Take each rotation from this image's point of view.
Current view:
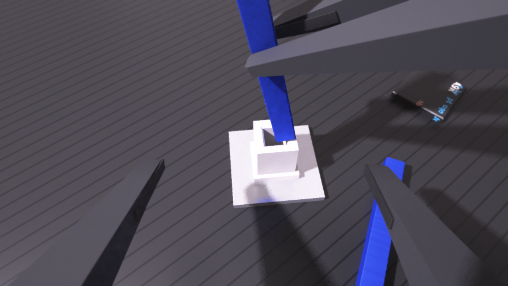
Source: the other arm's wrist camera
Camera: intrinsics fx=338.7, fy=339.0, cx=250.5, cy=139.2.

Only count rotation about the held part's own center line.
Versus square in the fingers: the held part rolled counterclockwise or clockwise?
counterclockwise
